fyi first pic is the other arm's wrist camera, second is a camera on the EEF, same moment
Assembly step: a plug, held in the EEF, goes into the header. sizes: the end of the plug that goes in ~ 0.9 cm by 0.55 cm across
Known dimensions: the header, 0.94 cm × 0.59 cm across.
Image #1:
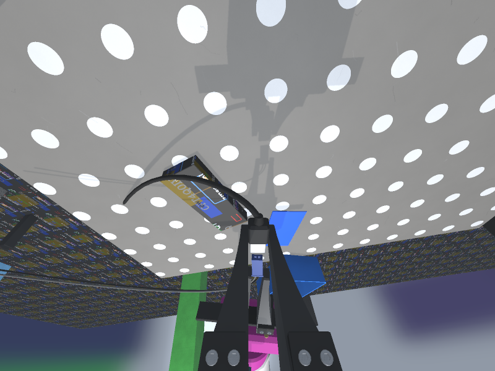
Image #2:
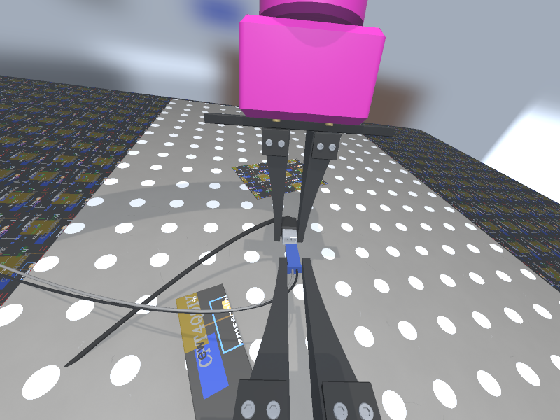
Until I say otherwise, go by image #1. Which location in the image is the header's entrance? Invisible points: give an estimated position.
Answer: (257, 248)
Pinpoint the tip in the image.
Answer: (257, 257)
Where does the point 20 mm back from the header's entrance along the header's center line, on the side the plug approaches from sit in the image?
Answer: (256, 262)
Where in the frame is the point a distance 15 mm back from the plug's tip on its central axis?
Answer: (257, 267)
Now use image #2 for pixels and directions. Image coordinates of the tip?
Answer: (290, 246)
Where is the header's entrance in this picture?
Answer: (289, 241)
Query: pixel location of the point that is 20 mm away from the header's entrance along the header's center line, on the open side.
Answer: (291, 258)
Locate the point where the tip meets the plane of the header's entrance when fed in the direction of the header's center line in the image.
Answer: (290, 239)
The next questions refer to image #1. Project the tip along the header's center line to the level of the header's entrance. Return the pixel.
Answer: (257, 250)
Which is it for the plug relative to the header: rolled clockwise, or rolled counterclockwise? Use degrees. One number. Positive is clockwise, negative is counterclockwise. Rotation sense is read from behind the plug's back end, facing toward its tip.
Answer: -4
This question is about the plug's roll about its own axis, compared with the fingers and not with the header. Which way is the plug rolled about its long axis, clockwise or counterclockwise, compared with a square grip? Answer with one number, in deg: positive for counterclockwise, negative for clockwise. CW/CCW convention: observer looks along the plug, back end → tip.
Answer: 0
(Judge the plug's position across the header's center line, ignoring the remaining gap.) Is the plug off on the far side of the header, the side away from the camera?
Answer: No
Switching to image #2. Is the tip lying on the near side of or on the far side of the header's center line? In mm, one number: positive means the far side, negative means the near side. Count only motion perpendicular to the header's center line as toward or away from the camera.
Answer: -2
